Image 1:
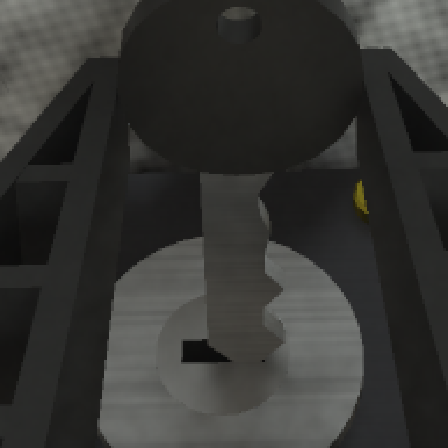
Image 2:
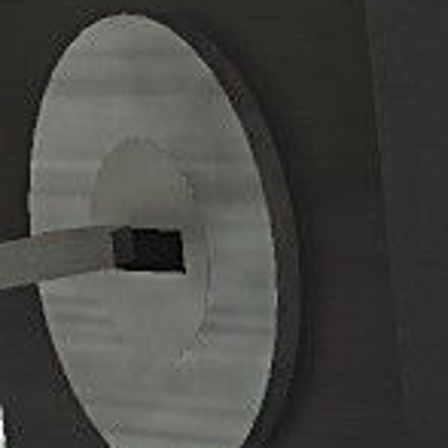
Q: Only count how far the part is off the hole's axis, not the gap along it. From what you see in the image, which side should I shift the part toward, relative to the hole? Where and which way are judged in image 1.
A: The left
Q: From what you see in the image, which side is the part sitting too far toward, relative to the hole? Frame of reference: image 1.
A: The right
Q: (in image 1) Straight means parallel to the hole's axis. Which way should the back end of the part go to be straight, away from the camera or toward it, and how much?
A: Toward the camera, 3 degrees.
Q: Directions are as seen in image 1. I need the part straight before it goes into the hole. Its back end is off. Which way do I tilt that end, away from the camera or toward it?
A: Toward the camera.
